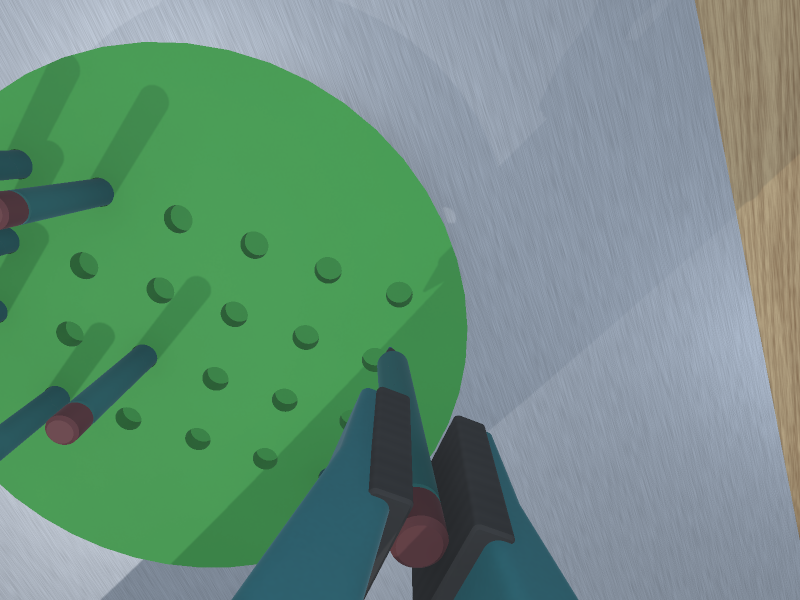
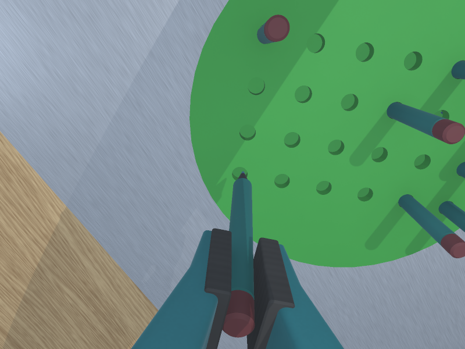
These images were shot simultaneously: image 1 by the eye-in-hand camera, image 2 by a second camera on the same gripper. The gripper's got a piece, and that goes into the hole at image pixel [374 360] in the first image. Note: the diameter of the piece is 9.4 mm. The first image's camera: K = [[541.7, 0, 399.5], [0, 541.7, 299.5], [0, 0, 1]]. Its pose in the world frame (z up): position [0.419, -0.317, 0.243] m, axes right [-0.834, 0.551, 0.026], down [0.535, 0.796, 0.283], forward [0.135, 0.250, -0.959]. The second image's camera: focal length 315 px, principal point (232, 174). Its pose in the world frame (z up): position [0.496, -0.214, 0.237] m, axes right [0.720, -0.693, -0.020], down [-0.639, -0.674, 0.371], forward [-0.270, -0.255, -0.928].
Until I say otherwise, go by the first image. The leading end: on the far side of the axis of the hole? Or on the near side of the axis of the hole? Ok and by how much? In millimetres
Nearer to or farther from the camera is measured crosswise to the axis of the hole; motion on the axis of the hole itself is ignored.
15.0 mm to the near side
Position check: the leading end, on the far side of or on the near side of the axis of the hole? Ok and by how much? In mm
15.0 mm to the near side
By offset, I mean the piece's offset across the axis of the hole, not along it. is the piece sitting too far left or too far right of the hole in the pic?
too far right
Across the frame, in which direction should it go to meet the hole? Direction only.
left
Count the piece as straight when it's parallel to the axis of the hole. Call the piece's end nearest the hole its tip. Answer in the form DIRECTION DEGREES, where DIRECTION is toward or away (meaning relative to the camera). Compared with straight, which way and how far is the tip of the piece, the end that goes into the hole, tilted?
away 4
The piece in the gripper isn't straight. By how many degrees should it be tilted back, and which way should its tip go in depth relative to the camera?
4°, tip toward the camera
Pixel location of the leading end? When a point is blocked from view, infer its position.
(390, 348)
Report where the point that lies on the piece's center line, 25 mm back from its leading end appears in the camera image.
(394, 375)
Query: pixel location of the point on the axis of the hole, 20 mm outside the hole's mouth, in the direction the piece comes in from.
(373, 382)
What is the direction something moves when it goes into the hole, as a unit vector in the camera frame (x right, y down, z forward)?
[-0.03, -0.28, 0.96]
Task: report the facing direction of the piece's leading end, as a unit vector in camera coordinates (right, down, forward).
[-0.06, -0.22, 0.97]
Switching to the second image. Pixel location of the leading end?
(242, 171)
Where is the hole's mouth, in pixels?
(247, 132)
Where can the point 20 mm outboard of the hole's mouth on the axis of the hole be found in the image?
(248, 141)
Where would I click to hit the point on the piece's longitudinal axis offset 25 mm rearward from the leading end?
(242, 194)
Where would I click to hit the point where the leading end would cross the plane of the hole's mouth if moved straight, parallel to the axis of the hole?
(242, 157)
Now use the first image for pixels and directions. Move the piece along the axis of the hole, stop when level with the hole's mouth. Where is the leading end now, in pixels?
(389, 323)
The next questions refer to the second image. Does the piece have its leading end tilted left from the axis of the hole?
No
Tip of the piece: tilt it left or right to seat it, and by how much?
Left by 2°
